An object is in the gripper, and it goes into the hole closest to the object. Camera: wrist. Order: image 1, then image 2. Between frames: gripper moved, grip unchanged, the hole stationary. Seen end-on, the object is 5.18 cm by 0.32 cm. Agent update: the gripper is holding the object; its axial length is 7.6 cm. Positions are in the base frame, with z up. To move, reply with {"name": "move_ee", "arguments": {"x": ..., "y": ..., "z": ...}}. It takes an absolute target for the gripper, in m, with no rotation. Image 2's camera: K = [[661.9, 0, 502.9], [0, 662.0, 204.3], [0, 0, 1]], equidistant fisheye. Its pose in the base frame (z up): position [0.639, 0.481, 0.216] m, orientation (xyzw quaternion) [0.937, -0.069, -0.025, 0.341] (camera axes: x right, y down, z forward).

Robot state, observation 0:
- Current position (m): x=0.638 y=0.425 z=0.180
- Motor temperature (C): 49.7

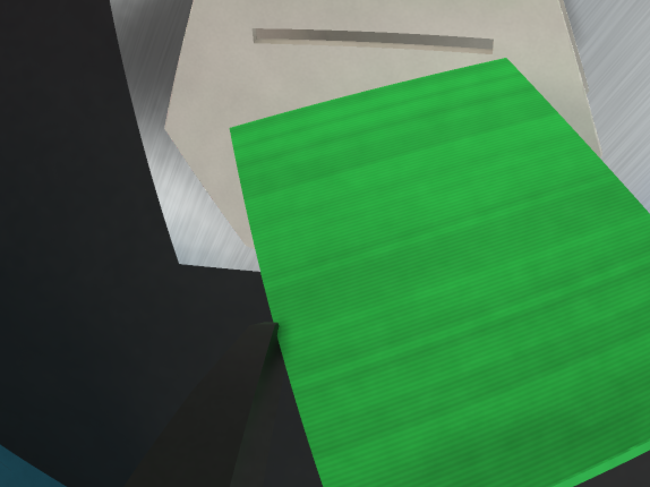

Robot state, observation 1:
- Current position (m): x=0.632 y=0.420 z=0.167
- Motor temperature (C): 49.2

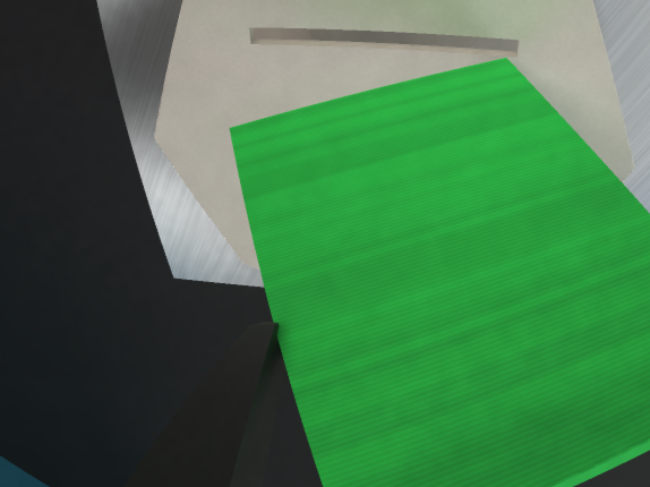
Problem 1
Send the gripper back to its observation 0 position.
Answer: {"name": "move_ee", "arguments": {"x": 0.638, "y": 0.425, "z": 0.180}}
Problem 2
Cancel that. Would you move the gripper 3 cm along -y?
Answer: {"name": "move_ee", "arguments": {"x": 0.632, "y": 0.390, "z": 0.167}}
